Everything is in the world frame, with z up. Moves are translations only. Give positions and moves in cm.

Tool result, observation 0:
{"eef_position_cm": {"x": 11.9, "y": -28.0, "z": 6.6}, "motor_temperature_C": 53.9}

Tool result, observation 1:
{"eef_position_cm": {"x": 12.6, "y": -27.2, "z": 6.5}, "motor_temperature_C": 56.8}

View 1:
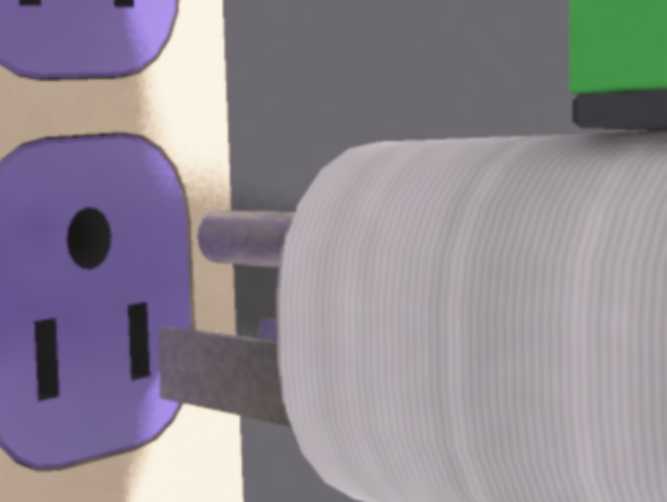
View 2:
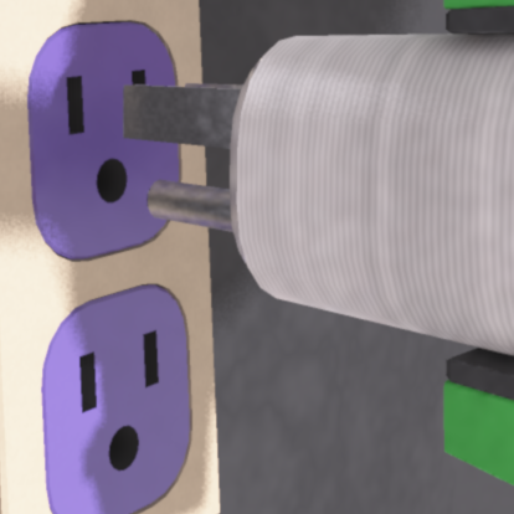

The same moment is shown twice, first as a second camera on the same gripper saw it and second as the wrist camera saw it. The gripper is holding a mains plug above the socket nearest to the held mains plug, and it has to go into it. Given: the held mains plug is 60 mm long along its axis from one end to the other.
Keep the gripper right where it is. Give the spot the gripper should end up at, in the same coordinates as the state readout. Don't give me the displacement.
{"x": 12.6, "y": -27.2, "z": 6.5}
